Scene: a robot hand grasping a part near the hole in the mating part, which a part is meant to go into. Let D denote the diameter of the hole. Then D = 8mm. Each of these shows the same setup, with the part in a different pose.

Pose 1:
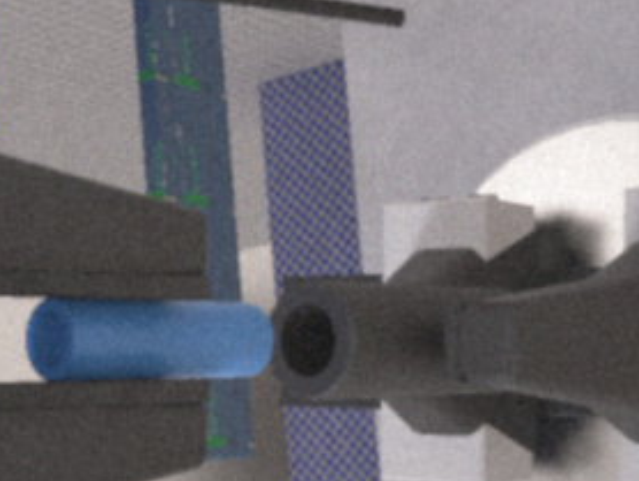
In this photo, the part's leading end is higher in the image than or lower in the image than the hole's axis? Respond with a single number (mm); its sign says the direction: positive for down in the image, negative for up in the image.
-0.1
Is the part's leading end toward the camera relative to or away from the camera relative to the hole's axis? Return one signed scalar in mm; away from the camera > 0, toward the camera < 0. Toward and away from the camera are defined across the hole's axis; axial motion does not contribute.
0.0
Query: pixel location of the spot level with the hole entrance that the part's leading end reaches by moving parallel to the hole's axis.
(307, 339)

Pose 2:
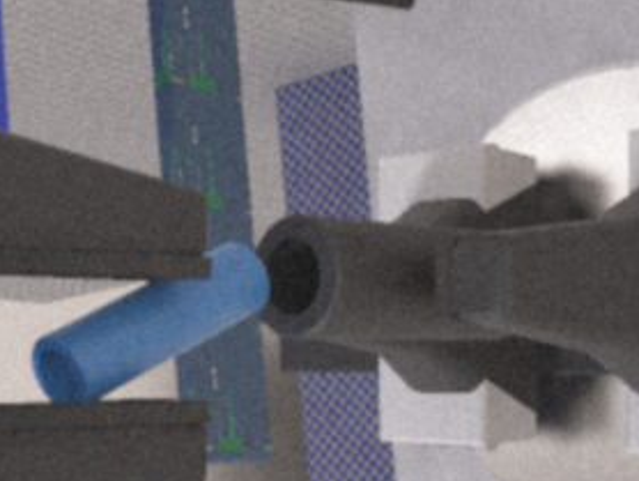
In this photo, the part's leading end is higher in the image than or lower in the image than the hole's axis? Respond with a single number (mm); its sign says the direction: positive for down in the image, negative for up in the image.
0.3
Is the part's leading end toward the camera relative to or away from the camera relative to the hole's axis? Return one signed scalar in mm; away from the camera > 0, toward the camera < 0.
3.4
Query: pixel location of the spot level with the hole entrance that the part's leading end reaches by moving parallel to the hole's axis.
(268, 278)
